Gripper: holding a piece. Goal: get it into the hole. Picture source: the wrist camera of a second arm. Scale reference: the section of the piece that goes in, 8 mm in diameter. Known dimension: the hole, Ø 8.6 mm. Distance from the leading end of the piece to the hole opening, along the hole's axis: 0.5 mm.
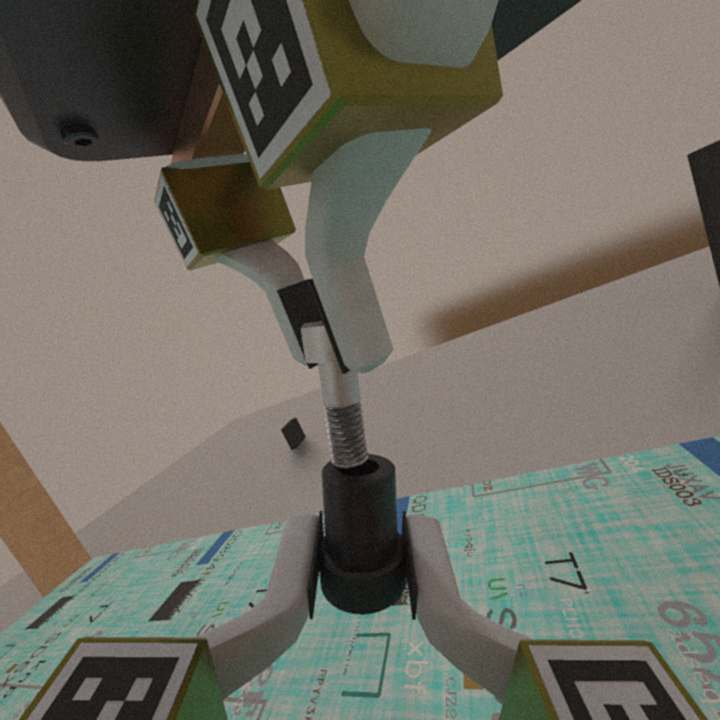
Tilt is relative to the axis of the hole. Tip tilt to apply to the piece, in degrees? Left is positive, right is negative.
+4.5°

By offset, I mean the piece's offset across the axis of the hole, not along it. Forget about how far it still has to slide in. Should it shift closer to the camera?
Yes

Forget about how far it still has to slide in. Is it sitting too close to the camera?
No
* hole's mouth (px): (358, 466)
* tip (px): (350, 459)
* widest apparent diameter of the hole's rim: 42 px
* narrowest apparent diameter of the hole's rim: 18 px
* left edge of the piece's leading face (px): (331, 462)
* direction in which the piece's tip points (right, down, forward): [0.12, 0.98, 0.14]
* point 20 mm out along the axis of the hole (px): (354, 368)
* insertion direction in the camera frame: [0.04, 1.00, 0.09]
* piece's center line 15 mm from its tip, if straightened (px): (346, 389)
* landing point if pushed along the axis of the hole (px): (350, 461)
